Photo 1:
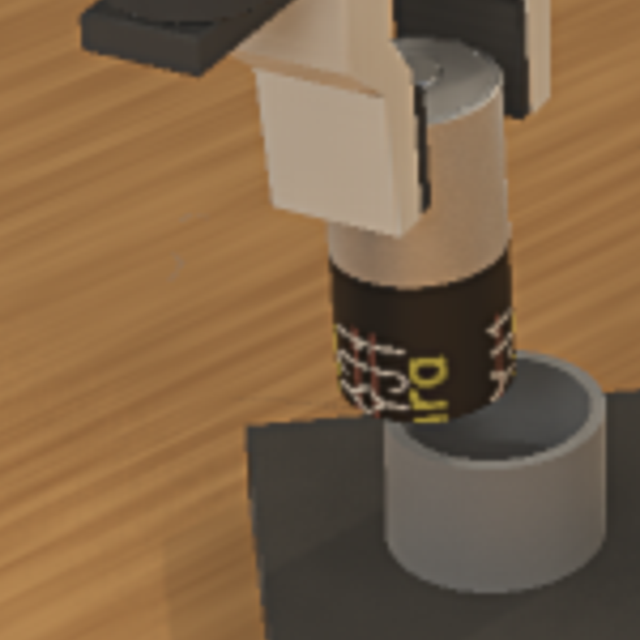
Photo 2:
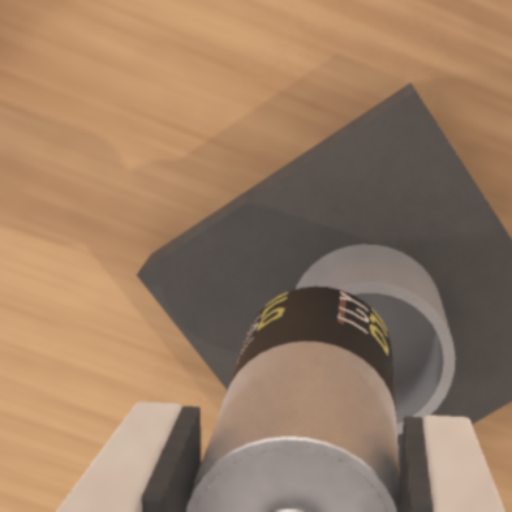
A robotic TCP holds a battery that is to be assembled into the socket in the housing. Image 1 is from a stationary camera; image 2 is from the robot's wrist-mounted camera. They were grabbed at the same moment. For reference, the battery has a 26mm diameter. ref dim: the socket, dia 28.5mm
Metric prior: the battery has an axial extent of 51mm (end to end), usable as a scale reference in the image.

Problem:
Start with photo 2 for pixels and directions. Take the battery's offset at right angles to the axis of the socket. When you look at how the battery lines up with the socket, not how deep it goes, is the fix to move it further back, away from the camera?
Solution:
Yes
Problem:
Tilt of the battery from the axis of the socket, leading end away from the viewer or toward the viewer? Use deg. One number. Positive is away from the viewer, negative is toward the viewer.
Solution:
1
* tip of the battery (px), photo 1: x=427, y=375
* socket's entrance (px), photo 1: x=494, y=407
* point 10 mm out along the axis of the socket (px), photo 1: x=494, y=350
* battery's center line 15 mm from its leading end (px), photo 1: x=421, y=288
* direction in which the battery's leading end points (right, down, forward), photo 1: [-0.02, 0.90, 0.43]
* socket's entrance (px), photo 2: x=368, y=362
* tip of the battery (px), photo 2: x=318, y=354
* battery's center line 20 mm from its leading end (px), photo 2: x=310, y=411
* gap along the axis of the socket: 9 mm
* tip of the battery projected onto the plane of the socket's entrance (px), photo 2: x=320, y=332
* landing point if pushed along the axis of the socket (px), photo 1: x=428, y=429
